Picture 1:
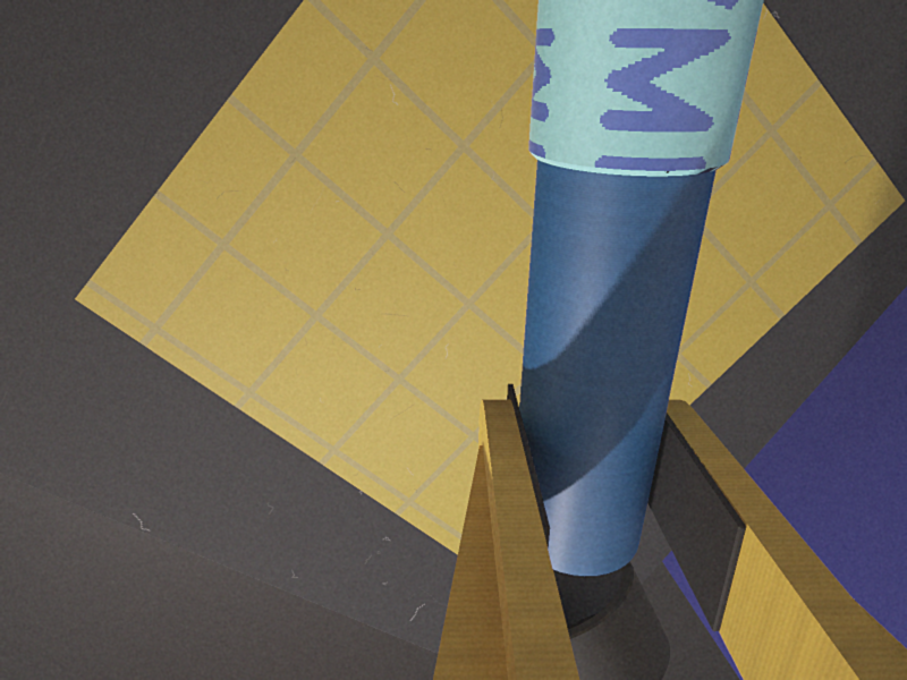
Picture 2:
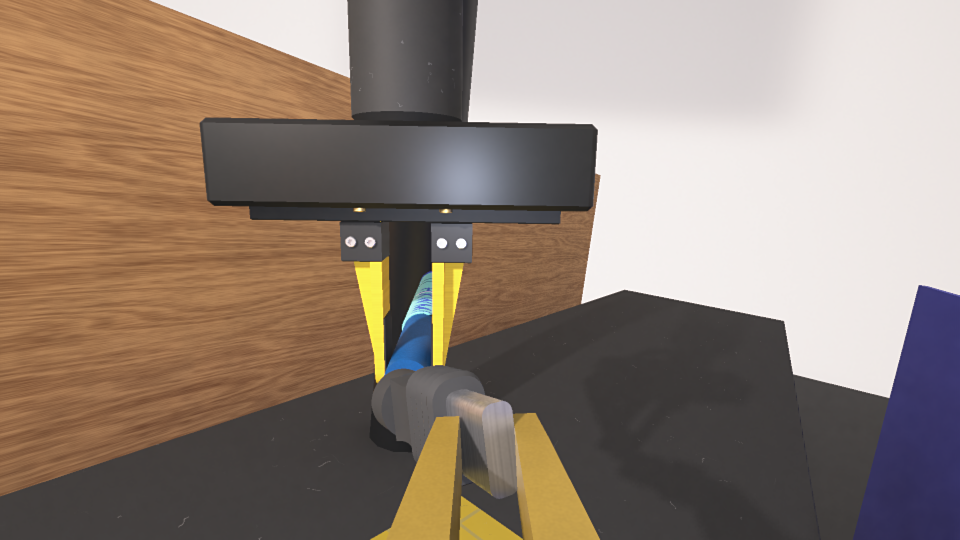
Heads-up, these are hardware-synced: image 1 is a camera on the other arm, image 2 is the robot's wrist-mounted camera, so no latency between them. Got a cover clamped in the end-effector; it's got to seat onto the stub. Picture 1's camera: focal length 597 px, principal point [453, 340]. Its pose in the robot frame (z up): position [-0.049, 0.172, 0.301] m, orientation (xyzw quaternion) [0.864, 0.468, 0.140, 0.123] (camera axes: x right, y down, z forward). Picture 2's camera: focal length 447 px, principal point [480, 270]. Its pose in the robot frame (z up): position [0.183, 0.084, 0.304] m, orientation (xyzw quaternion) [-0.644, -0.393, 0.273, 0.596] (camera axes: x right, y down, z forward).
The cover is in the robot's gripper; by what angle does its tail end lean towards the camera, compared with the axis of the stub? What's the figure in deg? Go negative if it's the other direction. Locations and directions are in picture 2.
28.0
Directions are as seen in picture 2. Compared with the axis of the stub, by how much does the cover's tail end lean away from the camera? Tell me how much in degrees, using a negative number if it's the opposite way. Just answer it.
-28.0
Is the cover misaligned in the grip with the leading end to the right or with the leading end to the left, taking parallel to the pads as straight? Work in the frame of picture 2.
Left
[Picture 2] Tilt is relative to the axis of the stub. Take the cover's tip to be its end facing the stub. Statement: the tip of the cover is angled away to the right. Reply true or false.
false
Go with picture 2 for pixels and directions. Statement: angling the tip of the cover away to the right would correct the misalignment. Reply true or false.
true
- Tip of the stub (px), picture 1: [574, 525]
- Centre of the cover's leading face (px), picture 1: [565, 590]
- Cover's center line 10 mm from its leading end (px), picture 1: [590, 641]
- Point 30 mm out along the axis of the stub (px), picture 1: [556, 651]
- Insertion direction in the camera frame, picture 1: [0.01, -0.89, -0.45]
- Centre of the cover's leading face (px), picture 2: [401, 399]
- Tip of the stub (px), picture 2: [406, 380]
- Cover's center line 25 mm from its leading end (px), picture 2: [423, 410]
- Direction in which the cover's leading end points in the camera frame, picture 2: [-0.46, 0.10, 0.88]
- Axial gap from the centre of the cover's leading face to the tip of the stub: 14.6 mm
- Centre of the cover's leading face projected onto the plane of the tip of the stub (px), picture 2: [406, 380]
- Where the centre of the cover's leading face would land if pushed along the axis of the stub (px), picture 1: [574, 525]
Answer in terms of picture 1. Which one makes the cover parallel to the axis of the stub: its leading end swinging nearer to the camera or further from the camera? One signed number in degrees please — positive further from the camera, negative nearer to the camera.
-12.4
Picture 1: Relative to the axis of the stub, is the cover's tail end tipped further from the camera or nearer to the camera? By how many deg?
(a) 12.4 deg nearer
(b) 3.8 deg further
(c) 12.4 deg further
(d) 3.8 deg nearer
a
